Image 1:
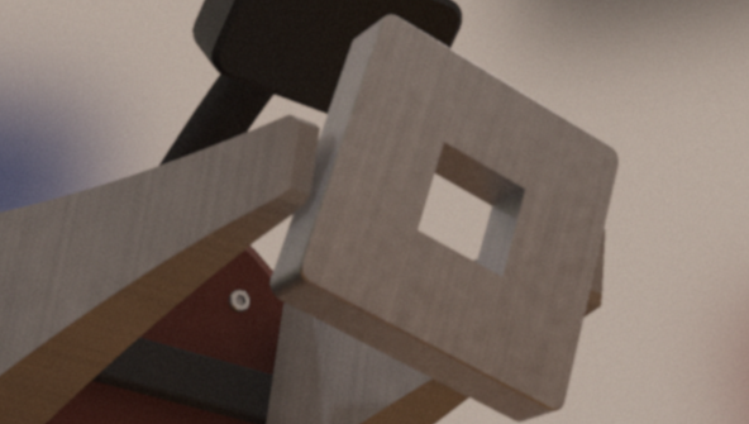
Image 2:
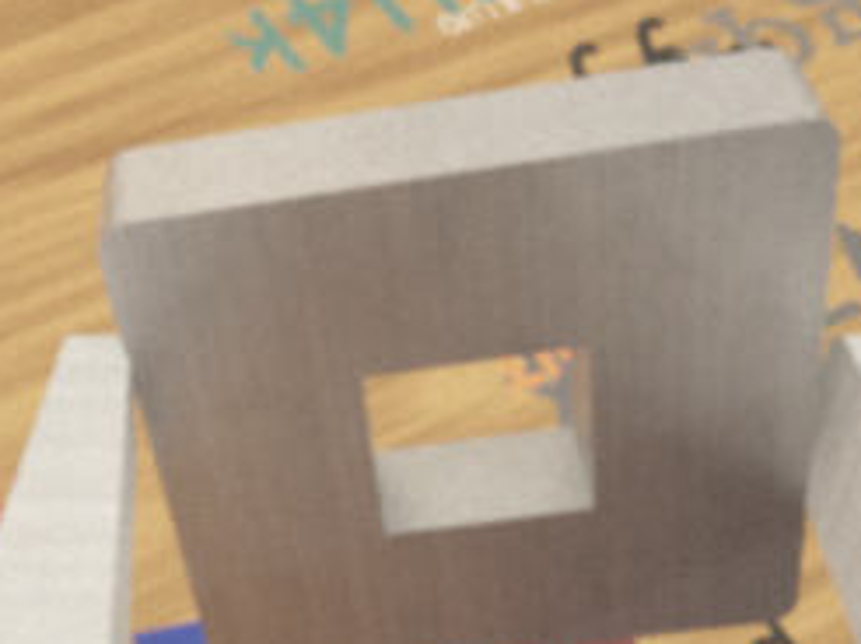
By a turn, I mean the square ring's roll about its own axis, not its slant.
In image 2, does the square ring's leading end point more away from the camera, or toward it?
away
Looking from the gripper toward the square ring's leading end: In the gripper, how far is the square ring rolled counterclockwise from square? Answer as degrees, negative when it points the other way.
10.4
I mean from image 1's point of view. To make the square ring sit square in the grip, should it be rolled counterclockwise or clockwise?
counterclockwise
